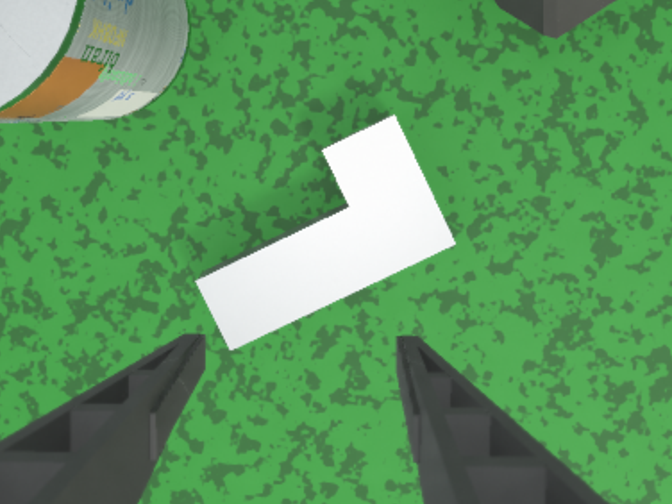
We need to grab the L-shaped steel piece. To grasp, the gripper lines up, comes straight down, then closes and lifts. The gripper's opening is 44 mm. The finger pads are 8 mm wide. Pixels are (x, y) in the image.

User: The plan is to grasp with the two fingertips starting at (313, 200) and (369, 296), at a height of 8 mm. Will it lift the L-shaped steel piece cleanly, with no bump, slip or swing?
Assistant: Yes.
